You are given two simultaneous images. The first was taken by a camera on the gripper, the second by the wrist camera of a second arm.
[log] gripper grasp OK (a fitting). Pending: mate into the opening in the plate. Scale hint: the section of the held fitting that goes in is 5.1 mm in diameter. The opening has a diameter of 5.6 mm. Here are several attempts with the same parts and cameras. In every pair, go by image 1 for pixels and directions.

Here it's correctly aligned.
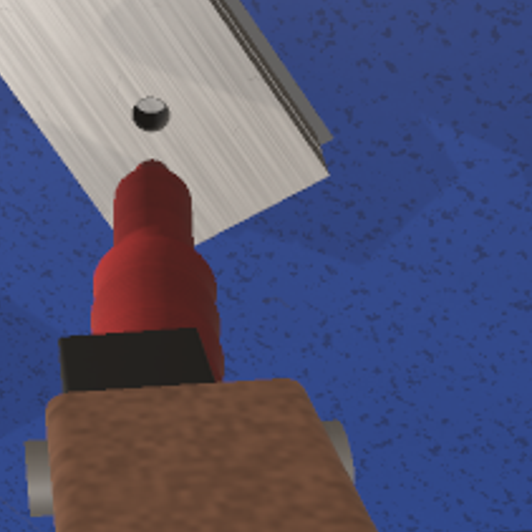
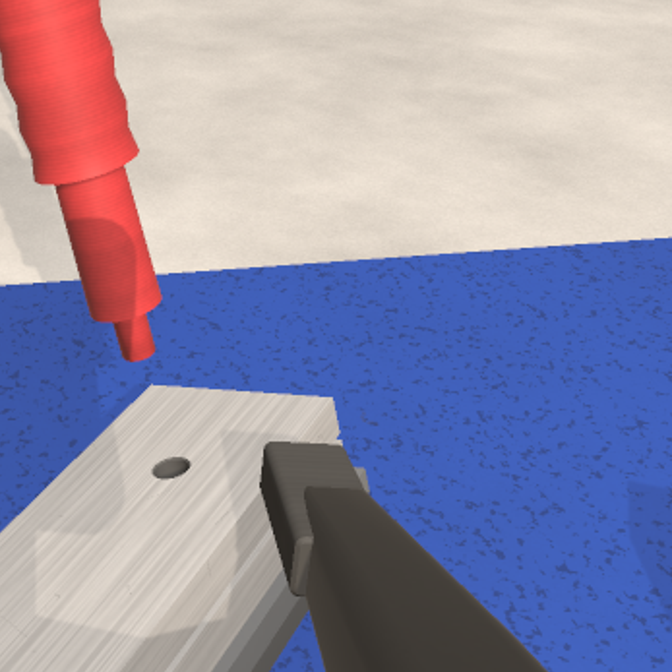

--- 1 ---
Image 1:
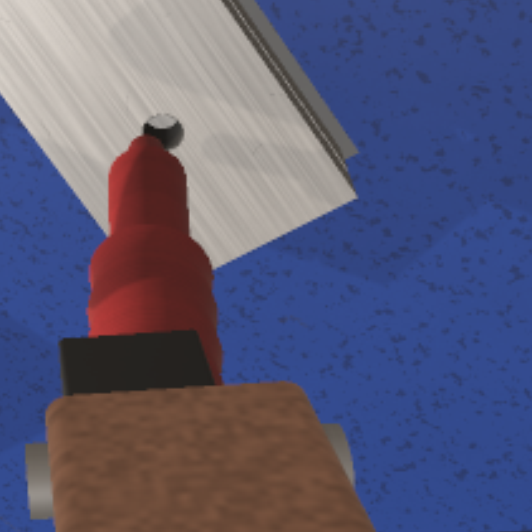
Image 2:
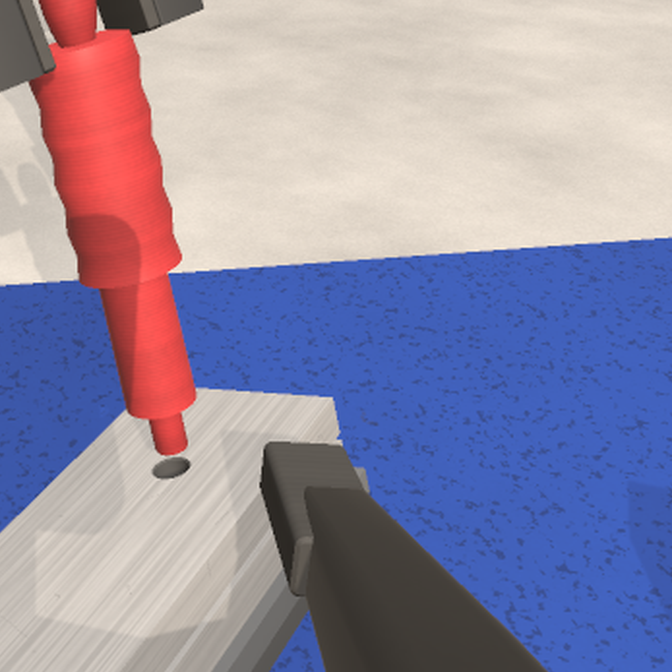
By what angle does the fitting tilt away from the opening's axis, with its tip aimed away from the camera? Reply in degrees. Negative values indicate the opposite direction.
-2.2

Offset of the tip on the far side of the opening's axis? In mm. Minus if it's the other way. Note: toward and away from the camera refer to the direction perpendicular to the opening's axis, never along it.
0
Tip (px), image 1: [146, 149]
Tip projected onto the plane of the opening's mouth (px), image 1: [145, 133]
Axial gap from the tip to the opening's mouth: 5 mm

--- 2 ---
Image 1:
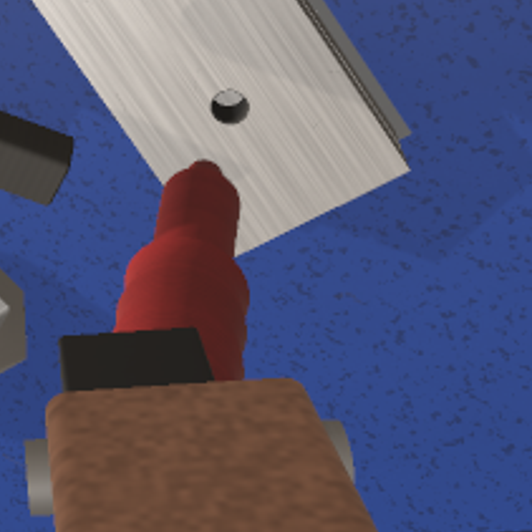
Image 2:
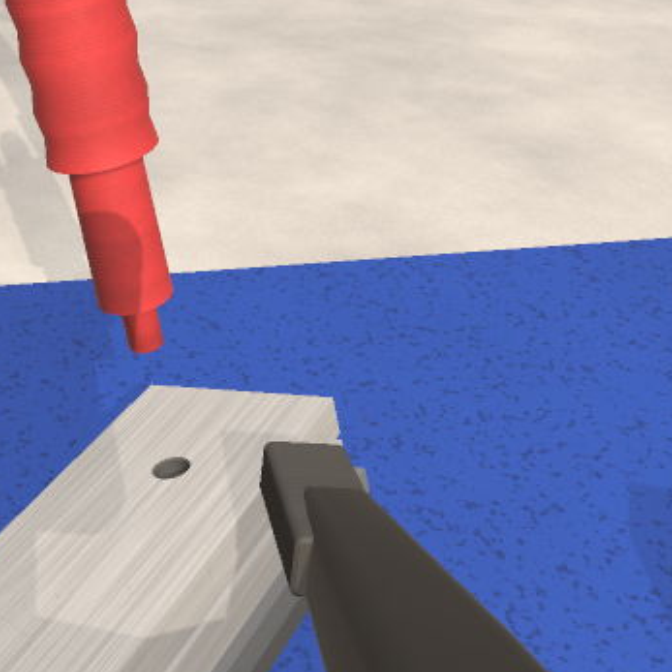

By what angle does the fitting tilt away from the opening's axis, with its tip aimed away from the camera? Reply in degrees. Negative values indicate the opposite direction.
0.0
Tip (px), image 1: [205, 174]
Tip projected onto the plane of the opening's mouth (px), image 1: [202, 106]
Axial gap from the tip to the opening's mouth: 23 mm

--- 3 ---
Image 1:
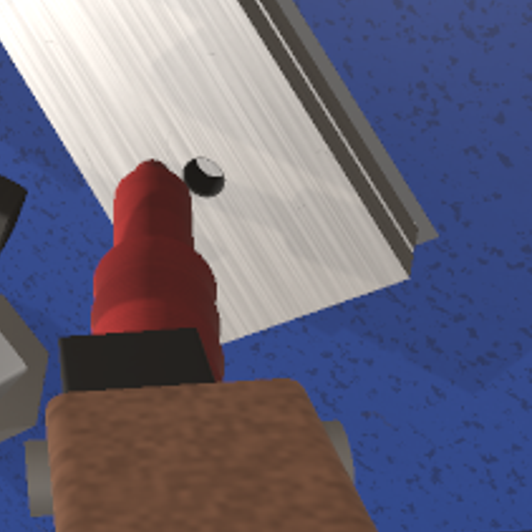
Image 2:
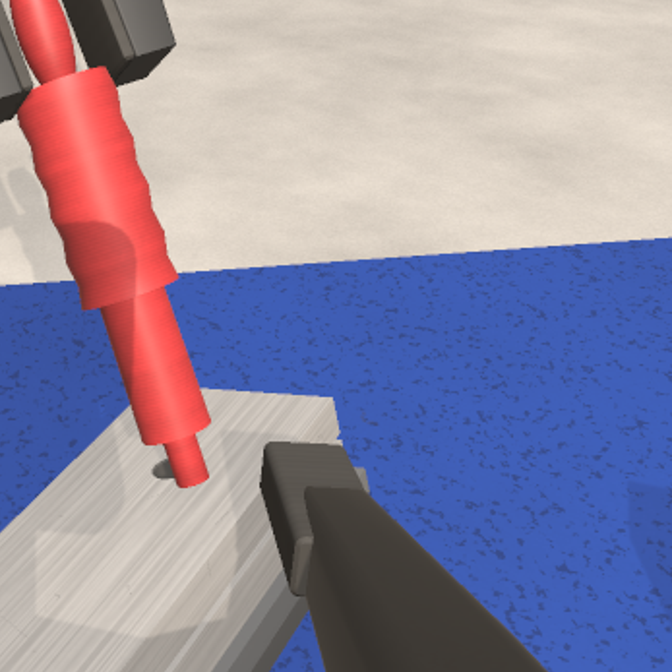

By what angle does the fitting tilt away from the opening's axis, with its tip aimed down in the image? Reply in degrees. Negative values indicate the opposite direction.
-1.6
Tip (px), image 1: [152, 174]
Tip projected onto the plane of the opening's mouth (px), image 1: [153, 171]
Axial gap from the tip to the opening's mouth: 1 mm
